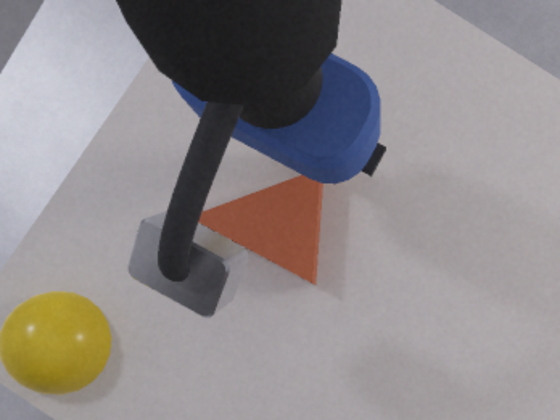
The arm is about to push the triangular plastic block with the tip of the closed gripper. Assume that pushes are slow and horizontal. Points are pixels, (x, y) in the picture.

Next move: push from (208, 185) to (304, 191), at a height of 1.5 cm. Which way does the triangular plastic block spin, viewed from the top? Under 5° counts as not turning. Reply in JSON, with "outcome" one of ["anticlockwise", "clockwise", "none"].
{"outcome": "clockwise"}
